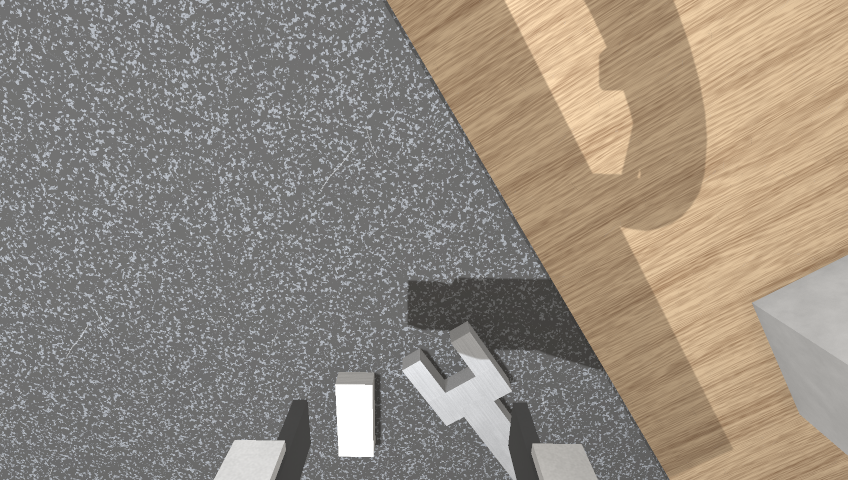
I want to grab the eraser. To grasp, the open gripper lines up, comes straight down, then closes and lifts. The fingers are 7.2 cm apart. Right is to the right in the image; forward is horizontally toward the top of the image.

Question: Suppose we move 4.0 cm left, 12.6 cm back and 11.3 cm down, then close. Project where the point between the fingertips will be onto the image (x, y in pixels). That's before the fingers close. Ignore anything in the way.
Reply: (358, 449)

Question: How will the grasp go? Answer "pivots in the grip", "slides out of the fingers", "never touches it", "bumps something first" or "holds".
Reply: holds
